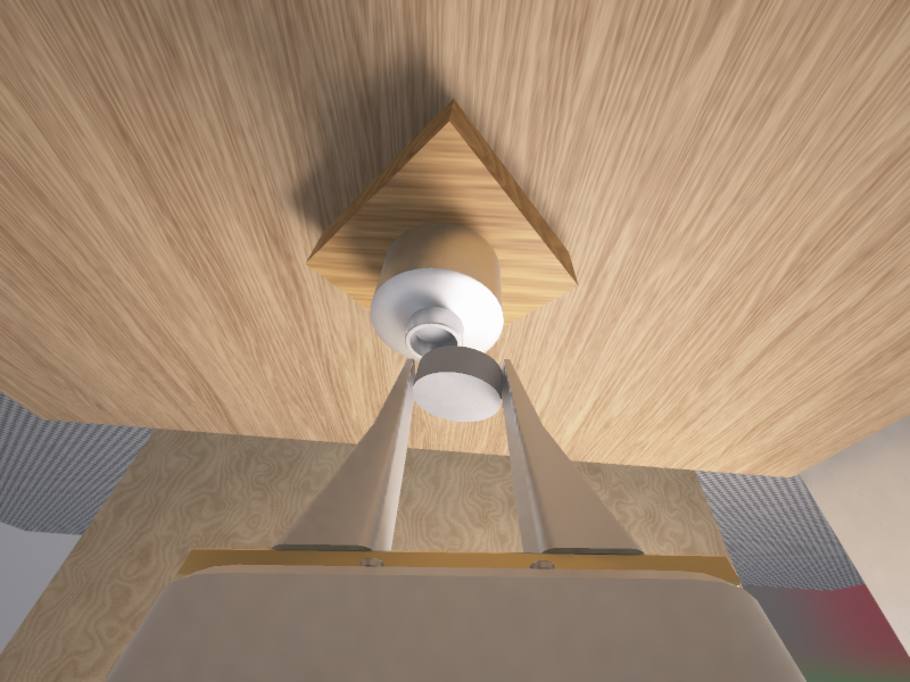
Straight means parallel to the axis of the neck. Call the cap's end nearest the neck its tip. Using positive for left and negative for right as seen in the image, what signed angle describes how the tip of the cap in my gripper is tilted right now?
-5°
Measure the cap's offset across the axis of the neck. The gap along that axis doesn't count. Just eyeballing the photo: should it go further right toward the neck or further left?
It should go further left.
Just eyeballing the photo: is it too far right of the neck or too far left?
It's too far right.
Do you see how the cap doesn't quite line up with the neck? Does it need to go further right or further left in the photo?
It needs to go further left.
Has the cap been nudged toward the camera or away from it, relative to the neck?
Toward it
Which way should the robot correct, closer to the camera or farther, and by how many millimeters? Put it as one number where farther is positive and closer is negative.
+18.6 mm
